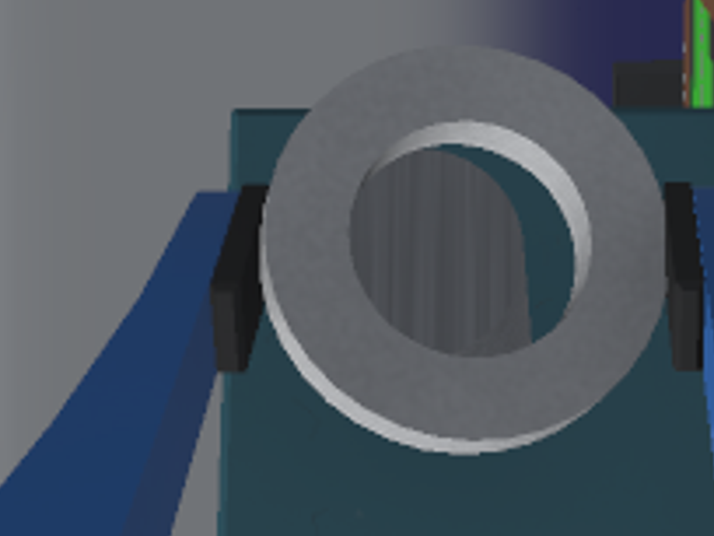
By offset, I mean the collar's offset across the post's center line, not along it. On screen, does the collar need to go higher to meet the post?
Yes
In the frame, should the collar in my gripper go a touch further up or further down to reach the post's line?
up
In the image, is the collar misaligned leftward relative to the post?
No
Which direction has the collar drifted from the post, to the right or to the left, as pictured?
It has drifted to the right.
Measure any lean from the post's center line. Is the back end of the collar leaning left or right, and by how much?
Right, 13°
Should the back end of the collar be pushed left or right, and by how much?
Left, 13°
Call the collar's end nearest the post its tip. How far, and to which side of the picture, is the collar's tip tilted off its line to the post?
13° to the left
